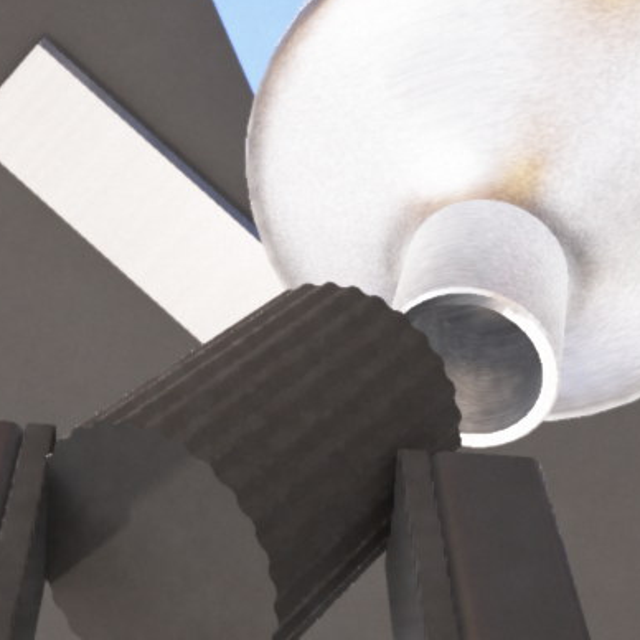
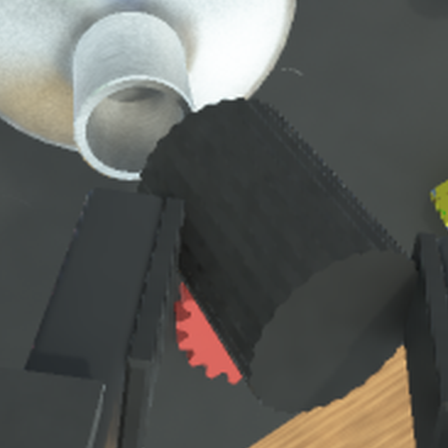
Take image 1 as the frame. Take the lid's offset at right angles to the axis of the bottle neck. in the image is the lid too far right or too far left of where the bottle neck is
too far left
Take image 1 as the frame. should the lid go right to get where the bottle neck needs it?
yes
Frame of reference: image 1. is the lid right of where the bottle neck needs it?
no
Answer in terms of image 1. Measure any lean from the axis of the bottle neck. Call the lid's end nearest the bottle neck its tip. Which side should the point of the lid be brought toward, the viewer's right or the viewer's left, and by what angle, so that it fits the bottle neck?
The viewer's left, 20°
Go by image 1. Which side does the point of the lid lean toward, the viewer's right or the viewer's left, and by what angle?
The viewer's right, 20°
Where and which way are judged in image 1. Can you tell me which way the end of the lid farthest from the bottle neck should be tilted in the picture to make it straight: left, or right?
Right
